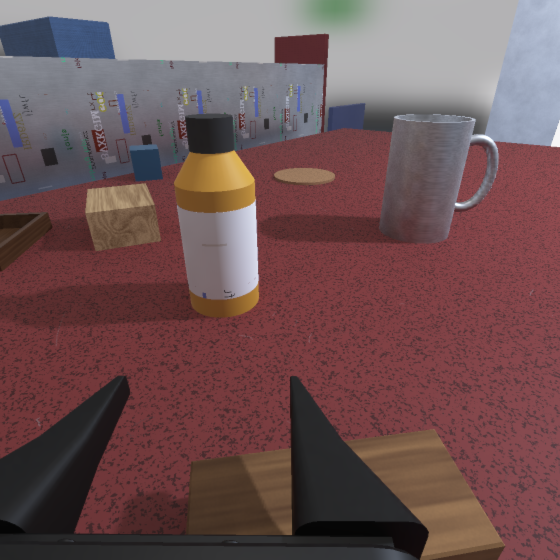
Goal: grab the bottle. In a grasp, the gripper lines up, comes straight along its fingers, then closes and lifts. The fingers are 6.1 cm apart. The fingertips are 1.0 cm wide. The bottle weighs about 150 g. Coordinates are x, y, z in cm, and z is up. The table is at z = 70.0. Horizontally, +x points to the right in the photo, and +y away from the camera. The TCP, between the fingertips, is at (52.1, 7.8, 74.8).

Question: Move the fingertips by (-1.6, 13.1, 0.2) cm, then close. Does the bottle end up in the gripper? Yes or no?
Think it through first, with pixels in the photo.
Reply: Open fingertips: (173, 241) and (262, 241)
Their height above the table: 4.9 cm
Way in: clear.
The fingers overlap it by 2.0 cm from their tips.
Width at the pads: 4.9 cm
Once gripped, the pads press on it about 15° from head-on.
Weight: about 150 g
Center of mass: (219, 231)
The pads can hold that.
Answer: Yes
